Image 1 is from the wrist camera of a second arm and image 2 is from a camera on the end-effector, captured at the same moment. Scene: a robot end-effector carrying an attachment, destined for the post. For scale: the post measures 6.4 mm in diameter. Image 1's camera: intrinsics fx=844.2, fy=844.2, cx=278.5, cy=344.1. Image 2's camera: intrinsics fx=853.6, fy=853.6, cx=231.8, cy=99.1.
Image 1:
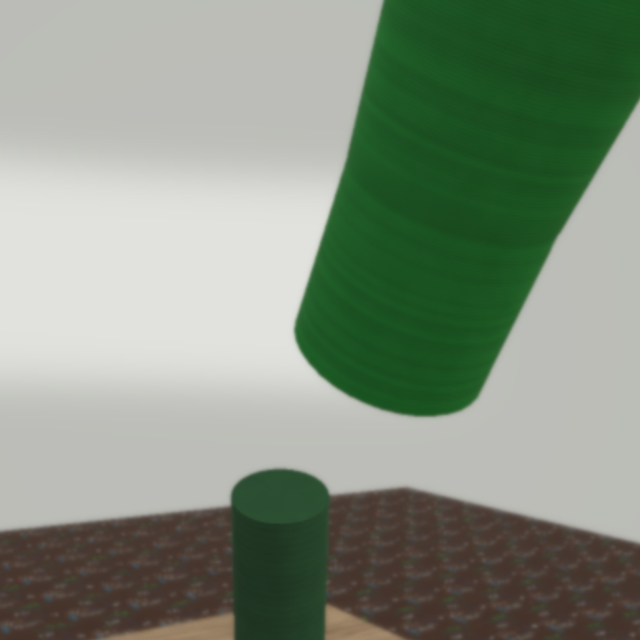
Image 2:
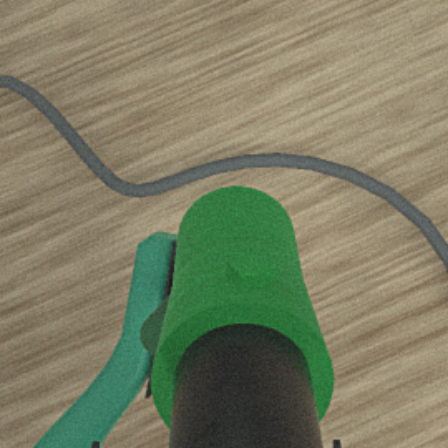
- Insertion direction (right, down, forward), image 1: [0.00, 0.92, 0.39]
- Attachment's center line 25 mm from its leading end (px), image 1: [508, 51]
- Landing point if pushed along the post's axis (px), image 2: [239, 235]
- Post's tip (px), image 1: [280, 494]
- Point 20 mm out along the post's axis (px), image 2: [115, 391]
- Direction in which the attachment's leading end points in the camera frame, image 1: [-0.24, 0.79, 0.56]
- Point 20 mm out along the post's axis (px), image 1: [281, 187]
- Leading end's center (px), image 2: [236, 239]
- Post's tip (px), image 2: [161, 335]
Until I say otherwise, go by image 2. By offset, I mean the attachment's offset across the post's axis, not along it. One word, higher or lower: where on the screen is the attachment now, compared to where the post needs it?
higher
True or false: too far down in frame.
False
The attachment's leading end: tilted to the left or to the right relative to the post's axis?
Left
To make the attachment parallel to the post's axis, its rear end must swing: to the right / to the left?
Left
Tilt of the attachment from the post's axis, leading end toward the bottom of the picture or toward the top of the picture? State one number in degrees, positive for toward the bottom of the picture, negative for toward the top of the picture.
-14
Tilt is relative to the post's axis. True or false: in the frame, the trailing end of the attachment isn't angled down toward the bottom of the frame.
False
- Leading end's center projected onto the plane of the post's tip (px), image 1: [385, 382]
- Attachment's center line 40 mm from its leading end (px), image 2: [245, 437]
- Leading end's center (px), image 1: [387, 353]
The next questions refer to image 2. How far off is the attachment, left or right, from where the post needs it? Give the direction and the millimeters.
11.4 mm right
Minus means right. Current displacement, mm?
-11.4 mm
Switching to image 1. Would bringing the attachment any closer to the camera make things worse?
No
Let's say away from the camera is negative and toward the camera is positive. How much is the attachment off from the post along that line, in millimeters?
-17.5 mm
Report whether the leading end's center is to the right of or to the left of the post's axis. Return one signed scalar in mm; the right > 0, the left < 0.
7.4
